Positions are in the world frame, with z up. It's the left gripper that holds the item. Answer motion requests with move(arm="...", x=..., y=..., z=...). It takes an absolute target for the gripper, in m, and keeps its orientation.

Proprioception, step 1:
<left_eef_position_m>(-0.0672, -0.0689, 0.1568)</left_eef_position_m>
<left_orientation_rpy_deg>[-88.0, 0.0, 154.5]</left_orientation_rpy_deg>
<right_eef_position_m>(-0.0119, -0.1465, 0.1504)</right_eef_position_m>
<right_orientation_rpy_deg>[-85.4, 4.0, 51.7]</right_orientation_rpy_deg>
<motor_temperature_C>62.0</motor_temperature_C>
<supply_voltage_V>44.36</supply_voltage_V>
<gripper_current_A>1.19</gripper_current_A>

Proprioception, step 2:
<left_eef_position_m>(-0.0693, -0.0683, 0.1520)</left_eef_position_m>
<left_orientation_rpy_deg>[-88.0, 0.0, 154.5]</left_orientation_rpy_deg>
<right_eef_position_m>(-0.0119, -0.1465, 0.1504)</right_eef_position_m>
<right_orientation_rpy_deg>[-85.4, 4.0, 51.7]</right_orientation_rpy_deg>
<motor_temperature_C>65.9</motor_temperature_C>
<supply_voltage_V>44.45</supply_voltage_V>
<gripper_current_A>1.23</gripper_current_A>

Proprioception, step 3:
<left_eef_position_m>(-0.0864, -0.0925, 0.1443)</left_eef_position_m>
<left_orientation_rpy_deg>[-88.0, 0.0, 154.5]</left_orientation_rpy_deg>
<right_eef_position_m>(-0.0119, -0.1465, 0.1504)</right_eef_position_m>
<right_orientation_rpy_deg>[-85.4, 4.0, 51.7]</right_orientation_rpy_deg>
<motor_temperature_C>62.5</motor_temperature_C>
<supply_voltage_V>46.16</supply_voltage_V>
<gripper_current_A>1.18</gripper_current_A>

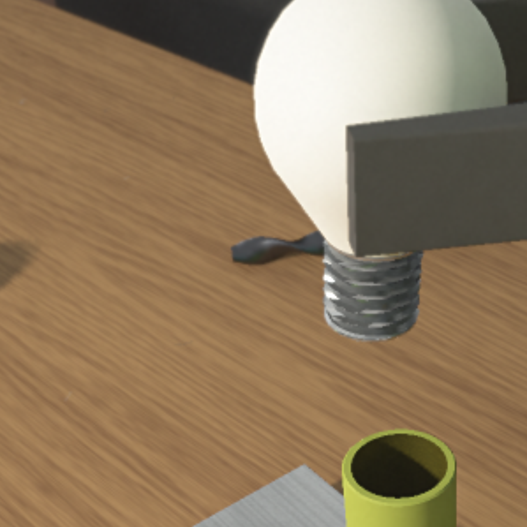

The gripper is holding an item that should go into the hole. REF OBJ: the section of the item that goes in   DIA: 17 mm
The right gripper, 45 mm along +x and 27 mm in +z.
move(arm="right", x=0.0331, y=-0.1465, z=0.1774)
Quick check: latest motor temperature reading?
62.5 C
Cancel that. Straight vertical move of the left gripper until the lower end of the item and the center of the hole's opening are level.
move(arm="left", x=-0.0864, y=-0.0925, z=0.1133)
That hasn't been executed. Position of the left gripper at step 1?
(-0.0672, -0.0689, 0.1568)
